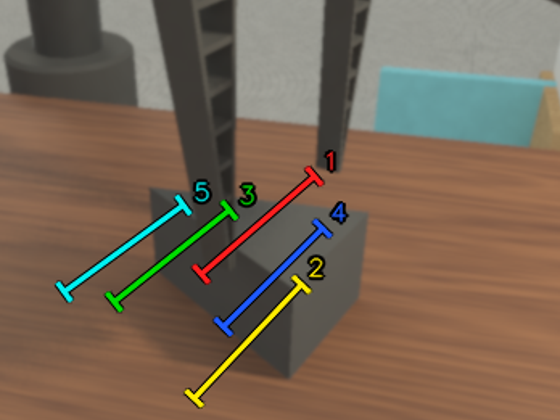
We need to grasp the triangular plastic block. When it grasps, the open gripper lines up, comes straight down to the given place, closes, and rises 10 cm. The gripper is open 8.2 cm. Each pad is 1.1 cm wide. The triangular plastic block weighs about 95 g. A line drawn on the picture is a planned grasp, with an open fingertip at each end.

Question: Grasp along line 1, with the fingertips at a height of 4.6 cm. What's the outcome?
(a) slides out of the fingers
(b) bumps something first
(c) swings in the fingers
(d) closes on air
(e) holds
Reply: d
